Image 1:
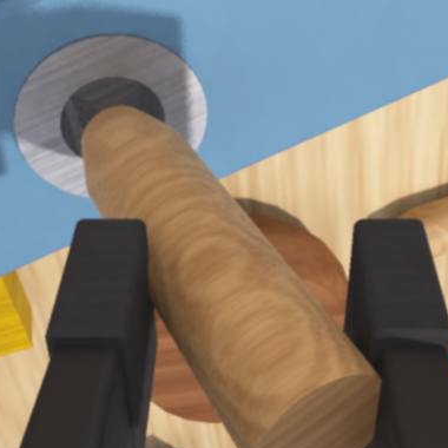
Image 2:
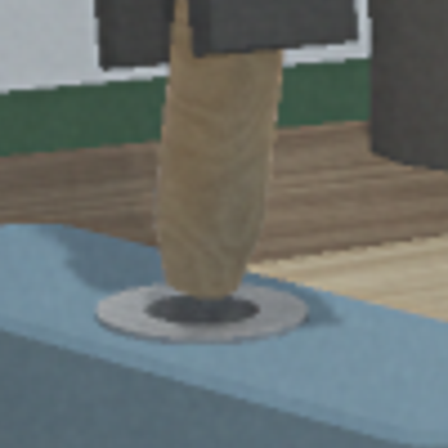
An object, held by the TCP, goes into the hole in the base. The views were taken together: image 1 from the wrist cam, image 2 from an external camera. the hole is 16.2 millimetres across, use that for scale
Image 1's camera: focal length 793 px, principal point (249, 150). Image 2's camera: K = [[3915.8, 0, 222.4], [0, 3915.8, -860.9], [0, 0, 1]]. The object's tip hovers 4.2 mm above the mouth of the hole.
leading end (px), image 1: (116, 137)
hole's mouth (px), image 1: (113, 122)
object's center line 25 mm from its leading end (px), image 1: (182, 232)
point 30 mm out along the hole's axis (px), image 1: (136, 248)
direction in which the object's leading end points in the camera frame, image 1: [-0.47, -0.51, 0.73]
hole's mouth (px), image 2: (202, 309)
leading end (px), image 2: (202, 279)
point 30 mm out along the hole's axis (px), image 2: (202, 93)
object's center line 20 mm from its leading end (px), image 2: (216, 147)
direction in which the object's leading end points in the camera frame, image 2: [-0.10, 0.98, 0.19]
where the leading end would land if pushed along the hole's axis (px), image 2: (202, 309)
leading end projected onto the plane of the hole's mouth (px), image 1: (113, 122)

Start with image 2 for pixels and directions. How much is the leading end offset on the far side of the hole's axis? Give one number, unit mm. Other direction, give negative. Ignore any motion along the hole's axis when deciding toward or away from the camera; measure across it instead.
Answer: 0

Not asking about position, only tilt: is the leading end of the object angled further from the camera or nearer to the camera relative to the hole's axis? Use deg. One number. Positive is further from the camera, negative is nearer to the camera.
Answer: 13

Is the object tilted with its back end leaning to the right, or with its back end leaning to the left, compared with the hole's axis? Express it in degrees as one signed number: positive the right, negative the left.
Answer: 6

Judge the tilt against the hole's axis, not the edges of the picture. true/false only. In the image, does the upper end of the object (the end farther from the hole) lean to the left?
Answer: false
